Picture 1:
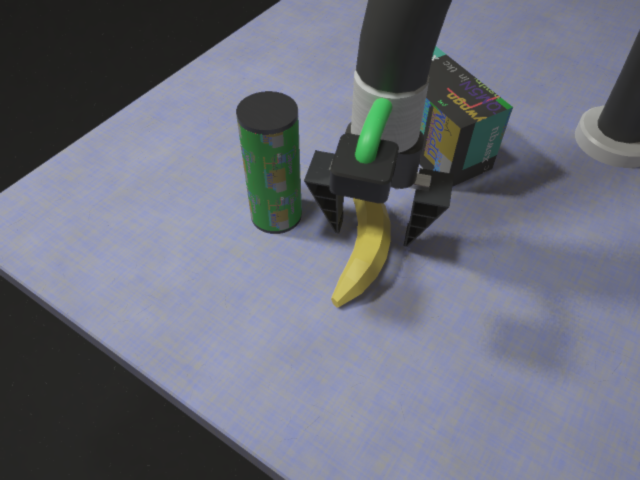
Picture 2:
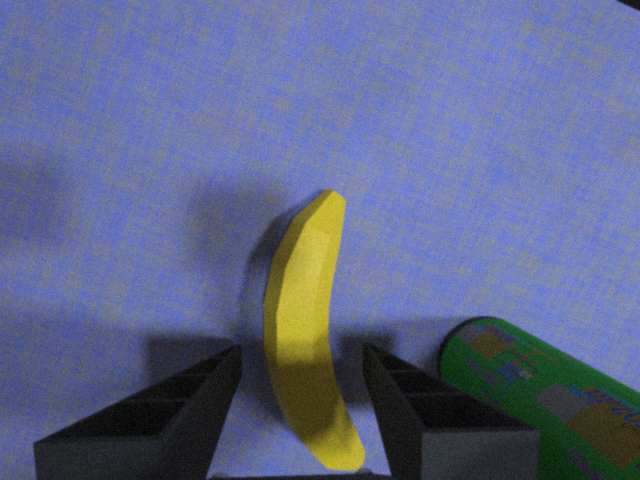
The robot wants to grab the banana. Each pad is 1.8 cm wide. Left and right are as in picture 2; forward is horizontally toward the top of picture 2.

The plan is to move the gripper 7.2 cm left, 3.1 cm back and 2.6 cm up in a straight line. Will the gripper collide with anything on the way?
Yes.
